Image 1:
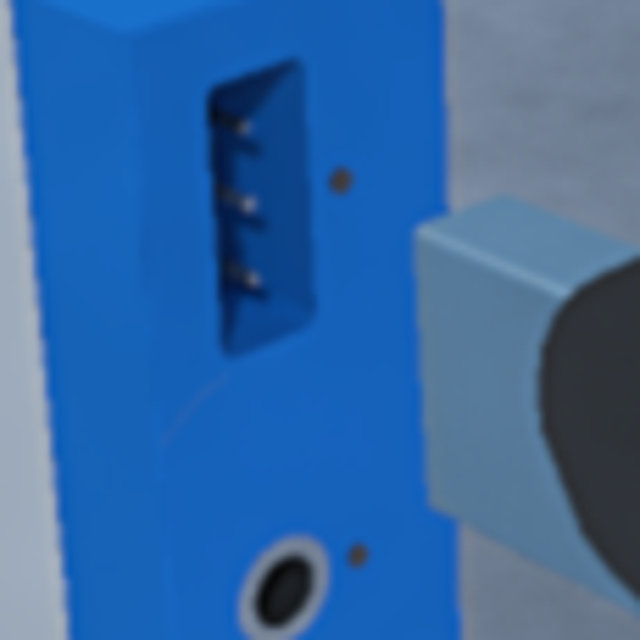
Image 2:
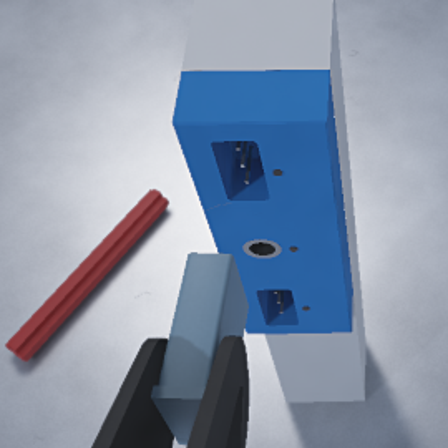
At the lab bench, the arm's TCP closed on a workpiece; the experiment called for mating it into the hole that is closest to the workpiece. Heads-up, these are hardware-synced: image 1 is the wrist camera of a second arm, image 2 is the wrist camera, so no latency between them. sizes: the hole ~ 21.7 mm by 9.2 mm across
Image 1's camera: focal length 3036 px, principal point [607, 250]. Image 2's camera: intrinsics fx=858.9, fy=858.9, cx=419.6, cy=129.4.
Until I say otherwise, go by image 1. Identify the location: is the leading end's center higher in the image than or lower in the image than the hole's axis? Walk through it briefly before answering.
Leading end at [466, 351], hole at [262, 210]
Gap along the axis ≈ 23.4 mm
Pushed straight in, it lands at [240, 250]
Its miss has a component of 45.4 px down in the image
Scale that way ≈ 13.89 px/mm
Offset = 45.4 / 13.89 = 3.3 mm
=> lower
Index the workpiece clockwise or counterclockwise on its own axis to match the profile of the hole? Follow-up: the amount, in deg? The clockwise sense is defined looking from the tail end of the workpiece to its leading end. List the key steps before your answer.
Across its leading end, its midline runs from [460, 207] to [473, 489]
Matched to the hole, that would run from [460, 207] to [473, 489]
So it's rolled about 0°
=> 0 degrees
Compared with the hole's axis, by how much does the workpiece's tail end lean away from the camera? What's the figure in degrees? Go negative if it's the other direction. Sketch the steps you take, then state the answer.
If it were straight, the workpiece would be seen about 50° from end-on
It's seen about 46° from end-on
Its tail end leans 50 - 46 = 4° closer to the camera, so its leading end points farther from the camera
=> -4
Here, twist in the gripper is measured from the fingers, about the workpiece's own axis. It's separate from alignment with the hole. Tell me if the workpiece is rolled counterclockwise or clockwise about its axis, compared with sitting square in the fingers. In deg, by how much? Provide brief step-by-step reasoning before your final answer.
Across its leading end, its midline runs from [460, 207] to [473, 489]
Square in the fingers, that would run from [460, 207] to [473, 489]
So it's rolled about 0°
=> 0 degrees
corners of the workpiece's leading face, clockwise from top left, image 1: [410, 226], [508, 189], [519, 468], [425, 510]
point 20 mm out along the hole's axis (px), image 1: [454, 293]
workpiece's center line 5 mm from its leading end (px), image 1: [516, 374]
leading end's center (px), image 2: [219, 280]
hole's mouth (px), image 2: [241, 172]
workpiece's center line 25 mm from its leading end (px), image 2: [194, 407]
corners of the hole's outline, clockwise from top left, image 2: [210, 141], [256, 141], [270, 200], [228, 200]
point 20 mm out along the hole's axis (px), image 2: [231, 258]
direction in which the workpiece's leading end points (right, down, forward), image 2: [0.03, -0.78, 0.63]
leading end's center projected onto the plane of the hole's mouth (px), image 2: [232, 179]
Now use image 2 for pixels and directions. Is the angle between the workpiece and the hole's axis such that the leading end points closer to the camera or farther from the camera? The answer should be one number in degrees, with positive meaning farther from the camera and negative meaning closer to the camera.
1
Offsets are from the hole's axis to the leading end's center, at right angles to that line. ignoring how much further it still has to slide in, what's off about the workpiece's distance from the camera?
it's too far
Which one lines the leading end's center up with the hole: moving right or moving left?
right
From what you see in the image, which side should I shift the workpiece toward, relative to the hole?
The right
